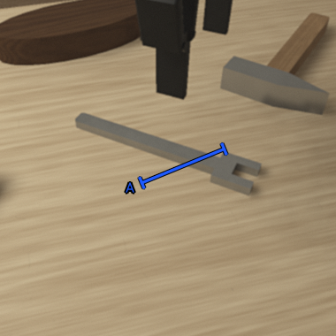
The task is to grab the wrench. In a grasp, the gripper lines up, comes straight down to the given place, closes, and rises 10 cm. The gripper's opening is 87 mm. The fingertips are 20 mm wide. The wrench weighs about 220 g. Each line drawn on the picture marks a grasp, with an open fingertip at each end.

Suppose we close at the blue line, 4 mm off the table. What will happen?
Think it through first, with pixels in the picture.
Open fingertips: (141, 182) and (224, 149)
Way in: clear.
The fingers overlap it by 5 mm from their tips.
Width at the pads: 27 mm
Once gripped, the pads press on it head-on.
Weight: about 220 g
Center of mass: (167, 149), 32 mm horizontally from the middle of where it's gripped
The pads can hold that.
Answer: It's held firmly, and lifts cleanly.
